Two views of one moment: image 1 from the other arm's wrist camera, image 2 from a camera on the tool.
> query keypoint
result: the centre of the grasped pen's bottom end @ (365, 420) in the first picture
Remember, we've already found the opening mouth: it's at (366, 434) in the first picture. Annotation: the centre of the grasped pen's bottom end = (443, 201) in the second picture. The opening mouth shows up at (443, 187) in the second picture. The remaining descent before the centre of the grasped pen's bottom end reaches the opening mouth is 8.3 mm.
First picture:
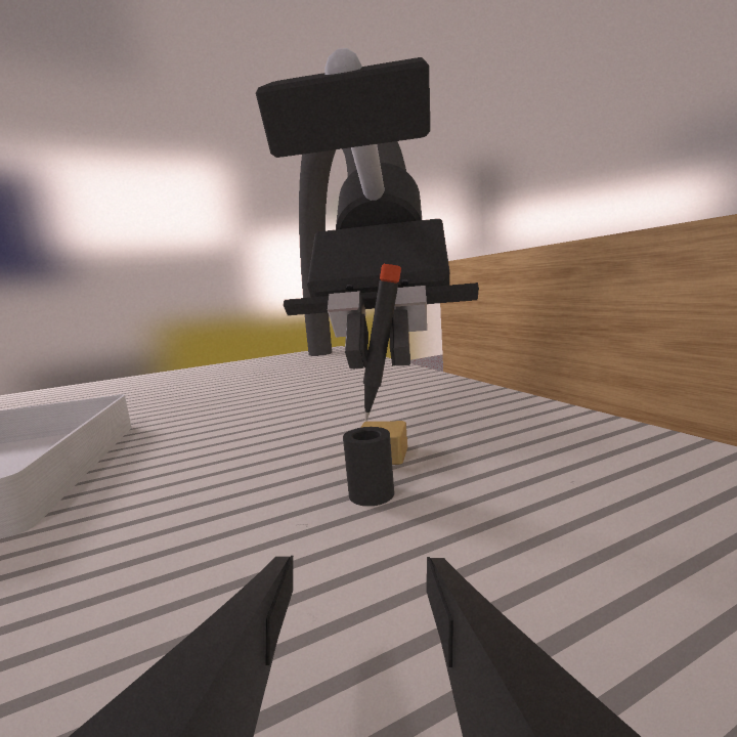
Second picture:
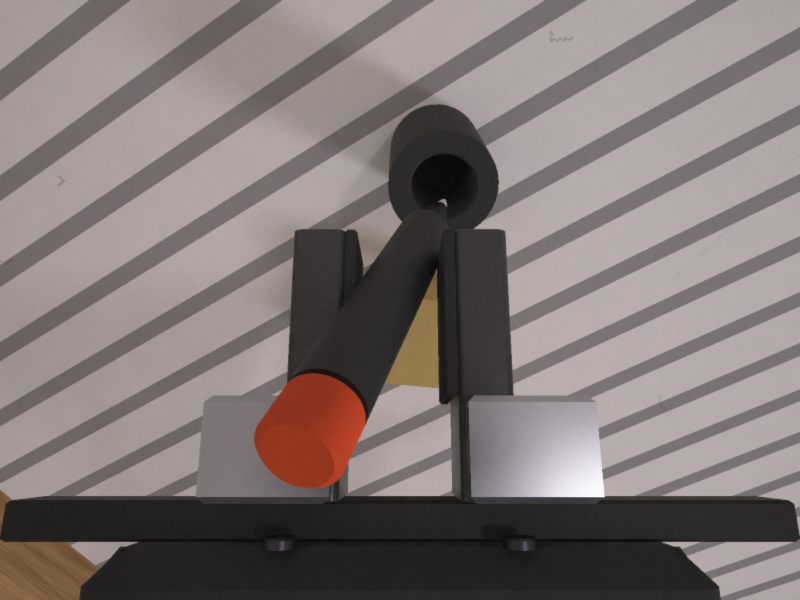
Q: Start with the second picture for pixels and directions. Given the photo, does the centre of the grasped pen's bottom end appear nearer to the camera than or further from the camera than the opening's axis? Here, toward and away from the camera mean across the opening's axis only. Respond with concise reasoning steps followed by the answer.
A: The second picture: leading end at (443, 201), opening at (443, 187)
The first picture: leading end at (365, 420), opening at (366, 434)
Let g be the gap along the axis, d the offset away from the second picture's camera, and s the offset to the right in the second picture
s ≈ -0.6 mm
In the second picture it looks 3.2 mm out along the axis: 0.3 g + 0.96 d + 0.01 s = 3.2
In the first picture it looks 8.1 mm out along the axis: 0.94 g + 0.35 d - 0.04 s = 8.1
Solving: g = 8.3 mm, d = 0.7 mm
Answer: Further

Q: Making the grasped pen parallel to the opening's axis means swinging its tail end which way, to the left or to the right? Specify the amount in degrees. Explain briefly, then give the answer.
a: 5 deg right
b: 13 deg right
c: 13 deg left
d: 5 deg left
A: Leading end at (443, 201)
50 mm back along its center line: (391, 292)
If it were straight, that would be at (464, 297)
The difference has a component of 70.8 px to the left
At about 6.08 px/mm, that's 70.8 / 6.08 = 11.6 mm
Its tail end leans asin(11.6 / 50) = 13° that way, so its leading end points to the right
Answer: b

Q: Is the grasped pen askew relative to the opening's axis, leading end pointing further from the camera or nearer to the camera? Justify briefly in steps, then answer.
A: Leading end at (443, 201)
50 mm back along its center line: (391, 292)
If it were straight, that would be at (464, 297)
The difference has a component of 16.5 px nearer to the camera
At about 5.42 px/mm, that's 16.5 / 5.42 = 3.0 mm
Its tail end leans asin(3.0 / 50) = 3° that way, so its leading end points further from the camera
Answer: Further
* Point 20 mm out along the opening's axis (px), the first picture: (363, 402)
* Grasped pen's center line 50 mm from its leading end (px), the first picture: (379, 337)
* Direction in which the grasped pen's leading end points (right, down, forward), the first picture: [-0.15, 0.96, 0.23]
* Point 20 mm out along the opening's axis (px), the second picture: (449, 213)
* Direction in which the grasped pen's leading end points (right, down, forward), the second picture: [0.24, -0.45, 0.86]
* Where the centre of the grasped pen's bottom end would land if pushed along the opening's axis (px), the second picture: (441, 190)
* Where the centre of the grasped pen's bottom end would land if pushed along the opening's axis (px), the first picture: (367, 434)

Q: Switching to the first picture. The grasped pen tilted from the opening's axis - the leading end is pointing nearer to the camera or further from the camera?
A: Further

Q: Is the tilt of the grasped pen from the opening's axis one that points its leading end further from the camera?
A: Yes

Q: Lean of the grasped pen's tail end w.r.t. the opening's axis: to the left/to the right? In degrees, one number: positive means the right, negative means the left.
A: 14

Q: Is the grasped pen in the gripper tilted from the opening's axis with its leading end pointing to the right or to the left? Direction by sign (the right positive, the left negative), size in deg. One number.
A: -14
